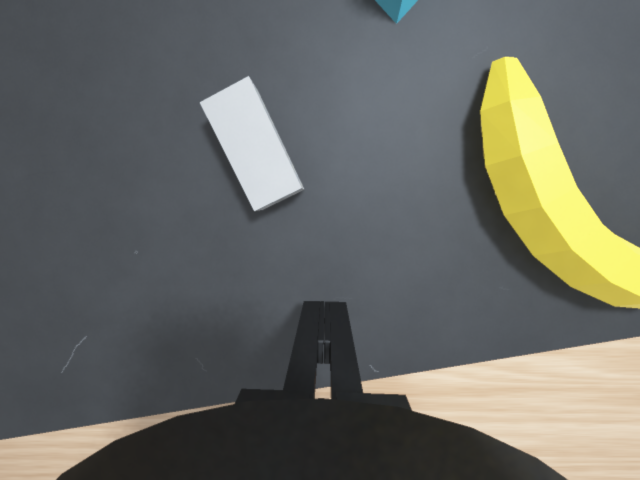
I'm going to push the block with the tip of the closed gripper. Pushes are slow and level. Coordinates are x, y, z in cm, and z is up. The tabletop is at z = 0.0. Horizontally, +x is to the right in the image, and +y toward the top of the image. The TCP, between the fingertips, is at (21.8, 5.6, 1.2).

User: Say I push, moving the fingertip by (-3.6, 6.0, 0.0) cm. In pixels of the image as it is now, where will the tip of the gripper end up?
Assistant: (253, 195)

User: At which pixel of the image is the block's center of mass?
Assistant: (256, 149)

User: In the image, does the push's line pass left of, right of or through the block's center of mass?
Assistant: Left of it

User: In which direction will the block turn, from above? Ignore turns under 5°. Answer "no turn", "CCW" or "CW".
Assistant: CW

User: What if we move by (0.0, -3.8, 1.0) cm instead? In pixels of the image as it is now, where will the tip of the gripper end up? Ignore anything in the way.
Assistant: (324, 387)
